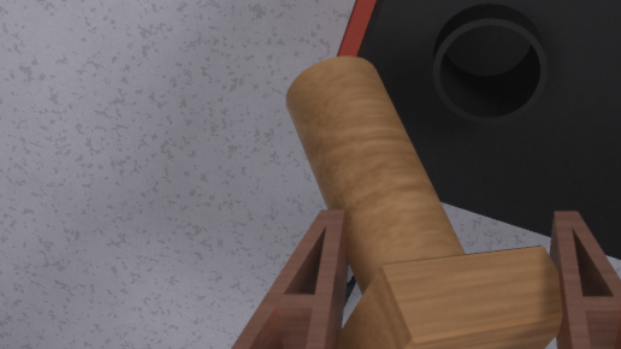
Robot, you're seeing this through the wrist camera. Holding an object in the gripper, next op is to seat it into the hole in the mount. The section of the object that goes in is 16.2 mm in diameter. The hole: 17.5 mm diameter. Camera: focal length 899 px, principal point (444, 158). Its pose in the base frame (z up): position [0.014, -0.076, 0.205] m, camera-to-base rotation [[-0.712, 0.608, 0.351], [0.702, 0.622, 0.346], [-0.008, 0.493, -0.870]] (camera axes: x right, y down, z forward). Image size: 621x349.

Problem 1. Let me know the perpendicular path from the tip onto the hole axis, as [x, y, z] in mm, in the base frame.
[-19.0, 18.6, 0.0]
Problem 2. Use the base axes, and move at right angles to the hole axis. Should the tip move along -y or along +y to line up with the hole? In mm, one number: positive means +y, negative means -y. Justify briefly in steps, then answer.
Move right ≈ 26.5 mm, along [-0.64, 0.77, 0.00]
Move farther from the camera ≈ -2.8 mm, along [0.77, 0.64, 0.00]
y: 26.5 × 0.77 + -2.8 × 0.64 = 18.6 mm
Answer: 18.6
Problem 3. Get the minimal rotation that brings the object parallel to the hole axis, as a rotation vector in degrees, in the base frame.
[34, 0, 0]
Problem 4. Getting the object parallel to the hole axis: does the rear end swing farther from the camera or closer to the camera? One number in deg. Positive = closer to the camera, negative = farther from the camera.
23
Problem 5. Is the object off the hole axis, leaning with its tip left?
Yes
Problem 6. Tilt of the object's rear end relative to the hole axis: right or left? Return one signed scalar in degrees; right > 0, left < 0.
25
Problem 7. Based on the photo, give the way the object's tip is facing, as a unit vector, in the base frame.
[0.00, -0.56, -0.83]
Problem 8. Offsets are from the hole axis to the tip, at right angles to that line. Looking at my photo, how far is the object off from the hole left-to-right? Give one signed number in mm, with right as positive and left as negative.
-26.5 mm
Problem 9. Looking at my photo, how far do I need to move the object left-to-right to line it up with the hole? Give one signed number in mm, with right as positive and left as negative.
+26.5 mm
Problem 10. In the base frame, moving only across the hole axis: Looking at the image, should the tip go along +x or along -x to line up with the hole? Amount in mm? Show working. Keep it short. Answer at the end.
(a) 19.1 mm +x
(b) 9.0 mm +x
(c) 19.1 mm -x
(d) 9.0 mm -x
Move right ≈ 26.5 mm, along [-0.64, 0.77, 0.00]
Move farther from the camera ≈ -2.8 mm, along [0.77, 0.64, 0.00]
x: 26.5 × -0.64 + -2.8 × 0.77 = -19.1 mm
Answer: c
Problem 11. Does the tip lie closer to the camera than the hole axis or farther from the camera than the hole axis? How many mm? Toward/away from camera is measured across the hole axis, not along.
Farther, 2.8 mm
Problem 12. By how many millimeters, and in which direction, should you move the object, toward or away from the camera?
2.8 mm toward the camera
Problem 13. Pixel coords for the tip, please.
(332, 90)
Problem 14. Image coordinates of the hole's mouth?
(490, 72)
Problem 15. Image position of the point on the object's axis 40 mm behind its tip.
(421, 290)
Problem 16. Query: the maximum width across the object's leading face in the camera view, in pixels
97 px
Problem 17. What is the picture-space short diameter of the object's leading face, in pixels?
61 px
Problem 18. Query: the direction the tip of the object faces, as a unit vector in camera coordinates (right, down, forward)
[-0.38, -0.76, 0.53]
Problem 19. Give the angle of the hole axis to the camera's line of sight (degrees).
24°
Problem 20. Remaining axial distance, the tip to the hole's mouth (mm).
7.3 mm
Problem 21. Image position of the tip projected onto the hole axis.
(491, 90)
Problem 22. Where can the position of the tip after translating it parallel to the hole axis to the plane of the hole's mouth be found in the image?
(337, 72)
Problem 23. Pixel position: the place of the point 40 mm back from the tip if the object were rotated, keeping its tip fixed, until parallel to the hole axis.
(296, 223)
